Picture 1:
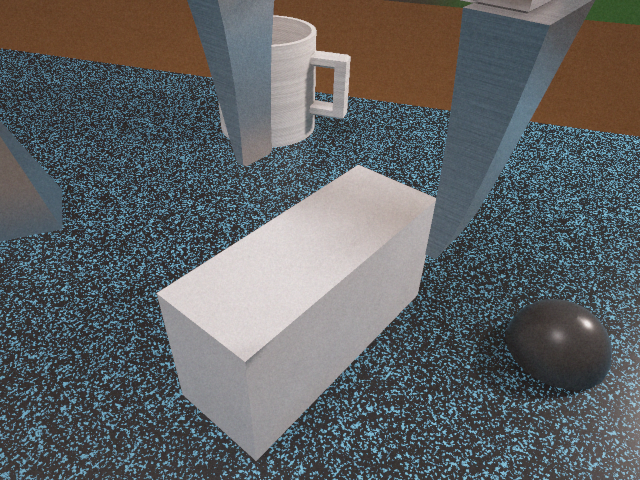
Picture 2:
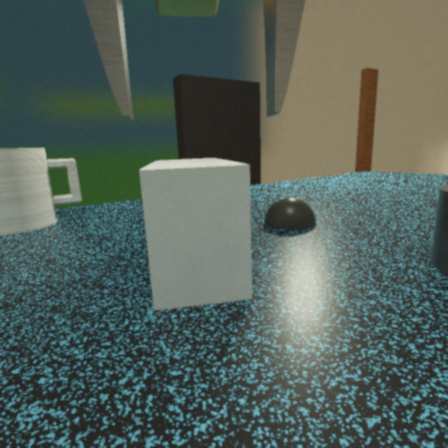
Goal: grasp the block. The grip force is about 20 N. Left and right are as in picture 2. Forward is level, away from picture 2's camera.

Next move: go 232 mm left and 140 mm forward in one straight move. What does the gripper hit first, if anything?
Nothing
